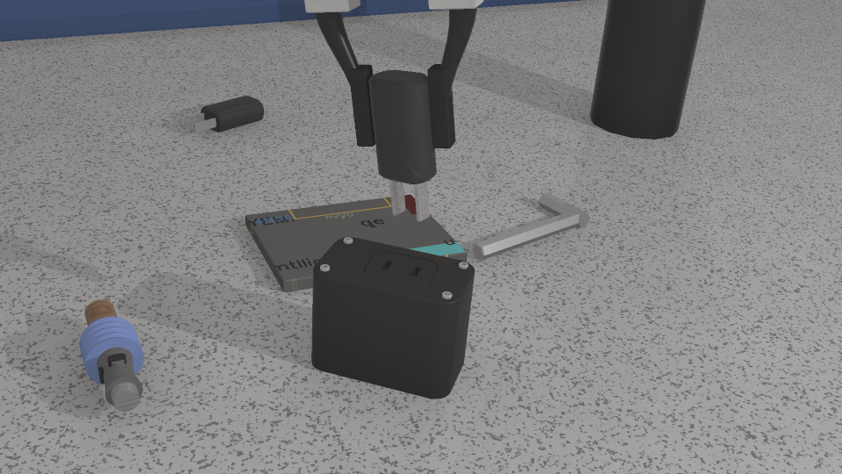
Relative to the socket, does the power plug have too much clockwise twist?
Yes.

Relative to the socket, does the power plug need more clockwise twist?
No.

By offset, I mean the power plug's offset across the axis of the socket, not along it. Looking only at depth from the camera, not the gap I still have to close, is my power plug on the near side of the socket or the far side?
It's on the near side.

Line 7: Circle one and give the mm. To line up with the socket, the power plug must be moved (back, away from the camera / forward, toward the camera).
Back, away from the camera, 2.0 mm

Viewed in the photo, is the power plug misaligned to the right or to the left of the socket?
Right

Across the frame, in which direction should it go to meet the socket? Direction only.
left

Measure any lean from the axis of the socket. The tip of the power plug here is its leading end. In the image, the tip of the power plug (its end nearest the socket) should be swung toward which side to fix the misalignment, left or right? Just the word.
left

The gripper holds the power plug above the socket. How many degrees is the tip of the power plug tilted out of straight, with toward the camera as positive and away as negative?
+3°

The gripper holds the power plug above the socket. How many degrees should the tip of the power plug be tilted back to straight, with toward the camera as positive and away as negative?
-3°

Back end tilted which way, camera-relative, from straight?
Away from the camera.

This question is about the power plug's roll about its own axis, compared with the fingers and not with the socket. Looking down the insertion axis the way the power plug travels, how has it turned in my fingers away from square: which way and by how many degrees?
Clockwise, 22 degrees
